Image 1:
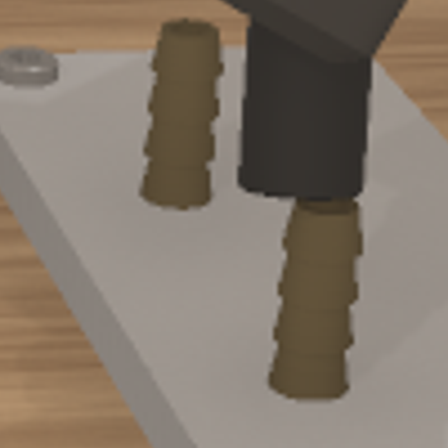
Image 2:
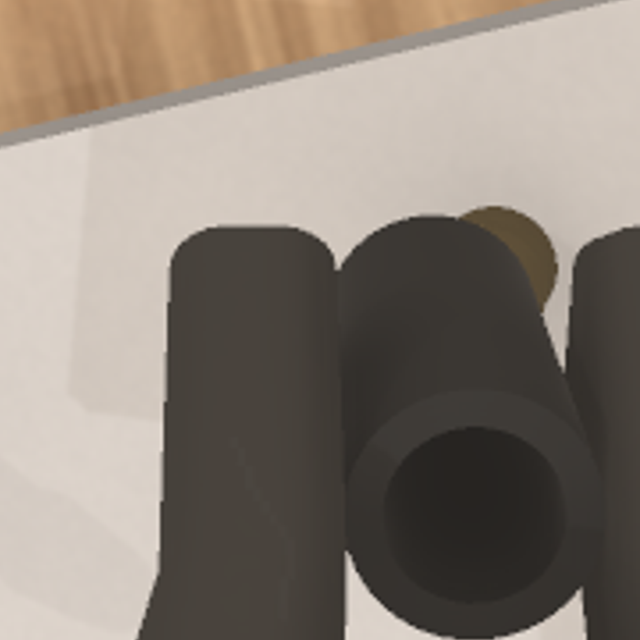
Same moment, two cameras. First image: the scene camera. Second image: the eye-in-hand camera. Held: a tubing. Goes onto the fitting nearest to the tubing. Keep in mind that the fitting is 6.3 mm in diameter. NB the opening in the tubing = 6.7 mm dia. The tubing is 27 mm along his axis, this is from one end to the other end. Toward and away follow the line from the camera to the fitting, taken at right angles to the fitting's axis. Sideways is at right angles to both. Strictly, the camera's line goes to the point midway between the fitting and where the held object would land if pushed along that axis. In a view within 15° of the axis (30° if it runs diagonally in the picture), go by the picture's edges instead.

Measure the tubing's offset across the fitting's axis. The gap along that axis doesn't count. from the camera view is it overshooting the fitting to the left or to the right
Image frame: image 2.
to the left
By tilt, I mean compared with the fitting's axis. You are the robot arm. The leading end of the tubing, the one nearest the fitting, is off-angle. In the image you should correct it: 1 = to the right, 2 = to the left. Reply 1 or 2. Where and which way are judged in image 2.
1
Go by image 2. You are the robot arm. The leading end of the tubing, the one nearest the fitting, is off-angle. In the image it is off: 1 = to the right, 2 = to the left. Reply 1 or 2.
2
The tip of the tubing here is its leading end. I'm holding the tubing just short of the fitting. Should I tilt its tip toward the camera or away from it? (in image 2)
Toward the camera.
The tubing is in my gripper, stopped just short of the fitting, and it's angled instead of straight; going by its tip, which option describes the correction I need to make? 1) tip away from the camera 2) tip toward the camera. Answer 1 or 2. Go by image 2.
2
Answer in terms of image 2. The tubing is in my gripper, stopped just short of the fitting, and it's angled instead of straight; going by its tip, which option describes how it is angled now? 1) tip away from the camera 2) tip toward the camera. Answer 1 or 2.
1
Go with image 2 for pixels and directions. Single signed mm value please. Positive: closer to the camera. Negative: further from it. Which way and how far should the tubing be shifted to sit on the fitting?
-2
